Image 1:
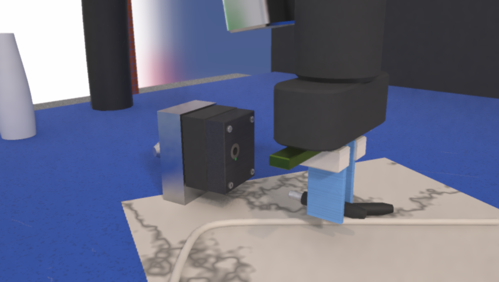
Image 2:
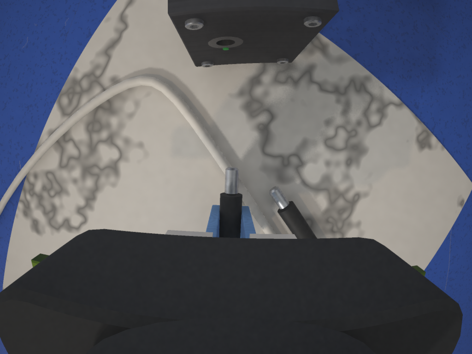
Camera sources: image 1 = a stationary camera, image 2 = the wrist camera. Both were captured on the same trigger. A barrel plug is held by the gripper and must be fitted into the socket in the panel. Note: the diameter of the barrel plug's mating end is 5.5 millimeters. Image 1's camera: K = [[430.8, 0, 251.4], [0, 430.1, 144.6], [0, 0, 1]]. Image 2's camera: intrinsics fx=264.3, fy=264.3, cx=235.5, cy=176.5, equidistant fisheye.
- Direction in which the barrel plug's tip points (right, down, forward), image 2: [0.04, -0.99, -0.15]
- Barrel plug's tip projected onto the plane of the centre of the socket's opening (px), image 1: [235, 181]
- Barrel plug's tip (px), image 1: [289, 194]
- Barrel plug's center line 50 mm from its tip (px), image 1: [361, 213]
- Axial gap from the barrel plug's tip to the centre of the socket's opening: 42.4 mm

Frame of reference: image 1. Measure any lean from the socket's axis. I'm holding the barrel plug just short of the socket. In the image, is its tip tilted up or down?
Up
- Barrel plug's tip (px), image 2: [232, 167]
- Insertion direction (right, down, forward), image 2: [-0.06, -0.98, -0.16]
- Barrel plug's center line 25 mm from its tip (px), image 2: [230, 227]

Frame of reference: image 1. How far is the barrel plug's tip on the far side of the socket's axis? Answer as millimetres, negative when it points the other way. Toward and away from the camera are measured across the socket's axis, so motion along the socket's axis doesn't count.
9.0

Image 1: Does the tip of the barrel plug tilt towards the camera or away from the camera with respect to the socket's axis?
Away

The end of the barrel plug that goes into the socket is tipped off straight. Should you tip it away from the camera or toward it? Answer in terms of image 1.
toward
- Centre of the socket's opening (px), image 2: [225, 42]
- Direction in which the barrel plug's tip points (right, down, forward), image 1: [-0.81, -0.17, 0.56]
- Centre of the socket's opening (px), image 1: [235, 151]
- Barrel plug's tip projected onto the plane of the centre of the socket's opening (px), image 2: [225, 61]
